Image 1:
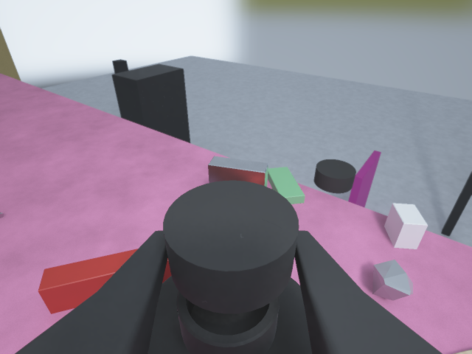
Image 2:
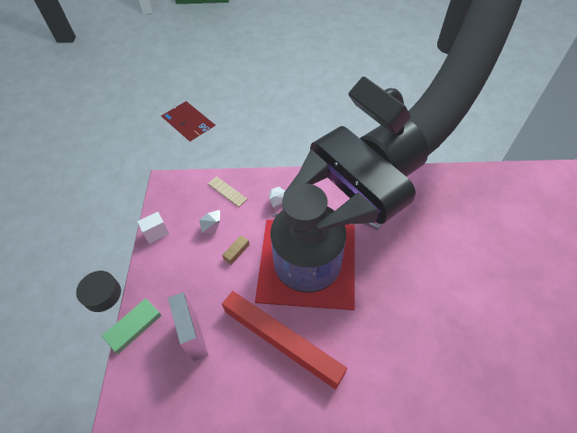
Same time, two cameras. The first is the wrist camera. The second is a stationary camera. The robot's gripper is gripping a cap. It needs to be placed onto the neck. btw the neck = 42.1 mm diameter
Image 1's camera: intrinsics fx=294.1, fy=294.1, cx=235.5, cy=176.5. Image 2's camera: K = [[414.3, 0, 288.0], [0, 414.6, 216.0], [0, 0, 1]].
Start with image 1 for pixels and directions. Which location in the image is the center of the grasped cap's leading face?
[231, 258]
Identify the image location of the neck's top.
[228, 293]
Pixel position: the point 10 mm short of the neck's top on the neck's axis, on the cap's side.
[227, 277]
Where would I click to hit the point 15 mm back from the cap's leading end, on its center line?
[231, 229]
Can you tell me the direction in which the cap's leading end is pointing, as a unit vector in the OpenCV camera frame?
[0.00, 0.84, 0.54]
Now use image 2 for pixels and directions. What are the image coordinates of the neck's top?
[308, 219]
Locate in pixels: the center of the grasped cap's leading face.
[304, 212]
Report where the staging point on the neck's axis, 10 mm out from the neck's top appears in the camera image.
[308, 214]
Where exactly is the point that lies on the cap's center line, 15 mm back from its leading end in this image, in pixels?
[304, 204]
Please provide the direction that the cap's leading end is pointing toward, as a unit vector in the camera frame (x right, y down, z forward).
[0.03, 0.56, 0.83]
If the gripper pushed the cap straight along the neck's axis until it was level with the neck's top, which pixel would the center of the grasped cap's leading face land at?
[304, 220]
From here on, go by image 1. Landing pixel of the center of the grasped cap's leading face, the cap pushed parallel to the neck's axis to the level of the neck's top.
[231, 284]
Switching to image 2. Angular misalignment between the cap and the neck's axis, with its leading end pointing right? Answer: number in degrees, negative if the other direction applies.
0
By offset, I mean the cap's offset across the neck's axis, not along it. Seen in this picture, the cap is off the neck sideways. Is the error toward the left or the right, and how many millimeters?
Toward the left, 4.4 mm
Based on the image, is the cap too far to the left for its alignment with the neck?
Yes
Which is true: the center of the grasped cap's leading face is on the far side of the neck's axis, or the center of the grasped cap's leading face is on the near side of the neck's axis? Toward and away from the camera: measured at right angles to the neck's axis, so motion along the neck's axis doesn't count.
near side
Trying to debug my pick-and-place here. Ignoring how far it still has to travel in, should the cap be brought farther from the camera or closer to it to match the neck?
Farther
